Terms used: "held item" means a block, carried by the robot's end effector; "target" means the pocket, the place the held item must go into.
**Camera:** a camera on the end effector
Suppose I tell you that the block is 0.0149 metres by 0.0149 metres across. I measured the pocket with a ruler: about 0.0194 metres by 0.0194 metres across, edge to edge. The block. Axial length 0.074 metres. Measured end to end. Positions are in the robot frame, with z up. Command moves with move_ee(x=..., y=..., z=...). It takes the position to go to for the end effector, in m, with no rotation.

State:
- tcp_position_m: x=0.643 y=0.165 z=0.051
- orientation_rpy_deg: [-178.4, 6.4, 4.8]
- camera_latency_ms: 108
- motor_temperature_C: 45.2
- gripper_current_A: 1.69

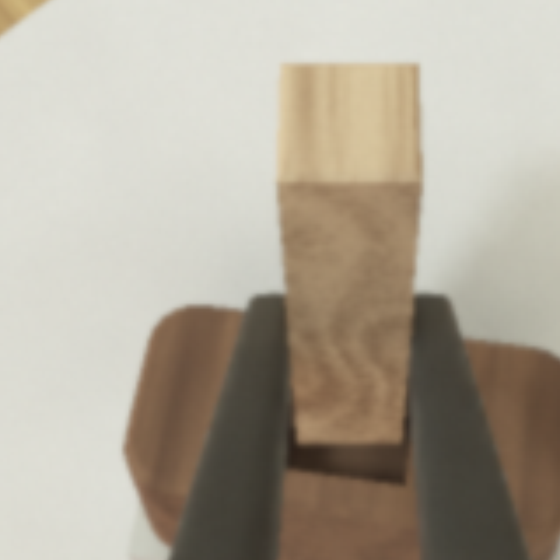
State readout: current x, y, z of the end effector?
x=0.643 y=0.165 z=0.051
